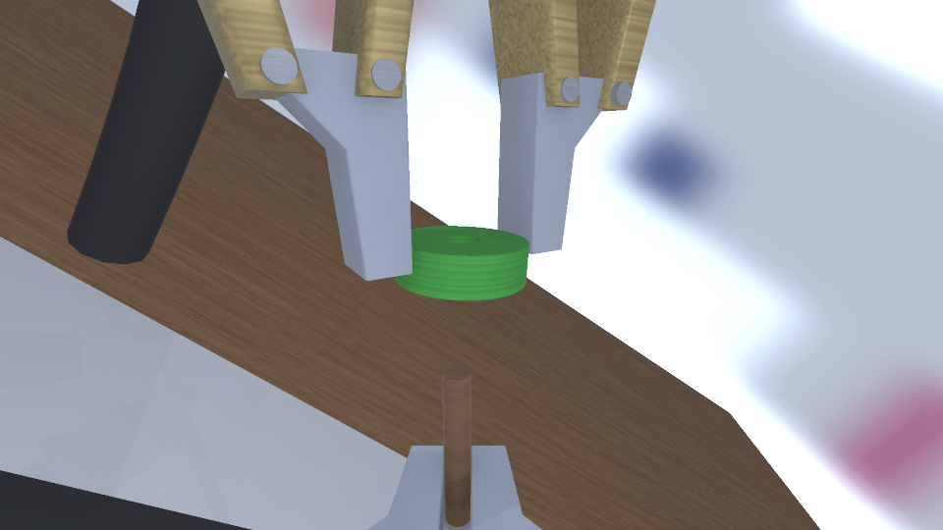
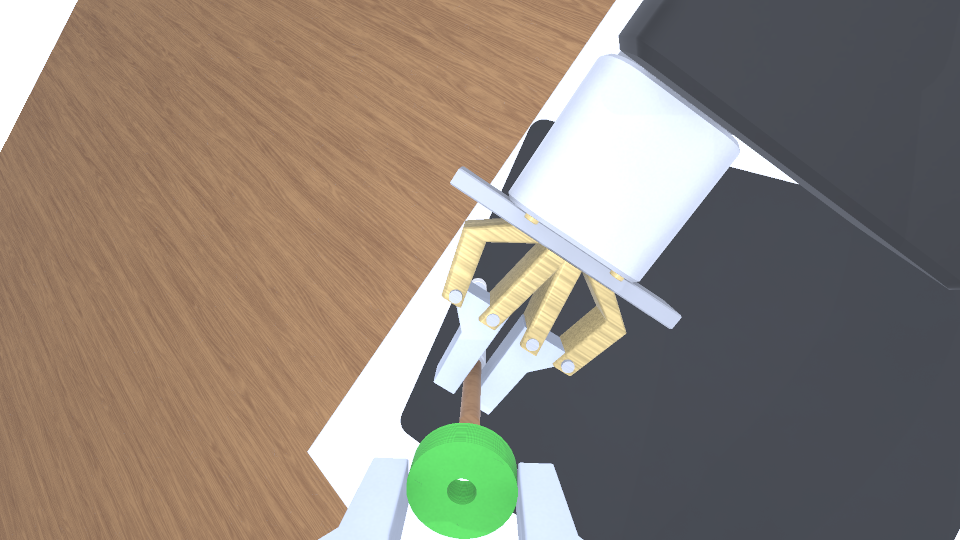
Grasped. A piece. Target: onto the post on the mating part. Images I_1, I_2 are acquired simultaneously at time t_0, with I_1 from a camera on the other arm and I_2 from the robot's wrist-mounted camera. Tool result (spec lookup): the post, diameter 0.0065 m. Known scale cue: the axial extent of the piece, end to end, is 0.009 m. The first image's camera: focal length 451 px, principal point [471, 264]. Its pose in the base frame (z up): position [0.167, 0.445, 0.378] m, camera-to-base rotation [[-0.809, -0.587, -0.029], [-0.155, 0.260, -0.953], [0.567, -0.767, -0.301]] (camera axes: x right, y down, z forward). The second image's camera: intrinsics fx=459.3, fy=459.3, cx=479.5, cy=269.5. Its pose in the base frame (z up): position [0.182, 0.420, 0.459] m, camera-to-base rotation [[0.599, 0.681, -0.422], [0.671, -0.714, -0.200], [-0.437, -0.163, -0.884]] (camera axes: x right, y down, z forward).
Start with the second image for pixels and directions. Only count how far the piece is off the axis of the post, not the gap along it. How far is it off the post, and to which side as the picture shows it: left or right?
1 mm to the left
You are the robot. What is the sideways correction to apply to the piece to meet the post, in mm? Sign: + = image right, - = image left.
+1 mm
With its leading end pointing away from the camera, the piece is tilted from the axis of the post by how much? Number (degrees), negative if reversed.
+1.9
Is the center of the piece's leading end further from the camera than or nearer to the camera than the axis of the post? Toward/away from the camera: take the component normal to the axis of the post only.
nearer
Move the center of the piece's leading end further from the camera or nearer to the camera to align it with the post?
further
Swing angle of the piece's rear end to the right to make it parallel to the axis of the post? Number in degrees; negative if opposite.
+2.0
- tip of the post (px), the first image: [456, 372]
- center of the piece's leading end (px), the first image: [460, 278]
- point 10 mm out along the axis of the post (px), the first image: [456, 331]
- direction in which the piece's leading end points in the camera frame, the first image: [-0.05, 0.96, 0.27]
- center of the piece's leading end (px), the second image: [464, 469]
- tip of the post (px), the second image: [469, 423]
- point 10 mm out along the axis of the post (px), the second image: [468, 443]
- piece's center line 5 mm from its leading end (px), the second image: [462, 481]
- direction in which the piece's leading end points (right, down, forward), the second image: [0.05, -0.22, 0.97]
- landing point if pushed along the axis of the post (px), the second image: [467, 419]
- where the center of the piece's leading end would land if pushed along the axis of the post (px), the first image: [461, 374]
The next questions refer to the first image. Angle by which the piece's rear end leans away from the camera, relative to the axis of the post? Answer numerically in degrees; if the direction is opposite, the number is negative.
-0.7
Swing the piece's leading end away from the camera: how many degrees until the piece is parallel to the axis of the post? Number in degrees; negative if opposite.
-0.7
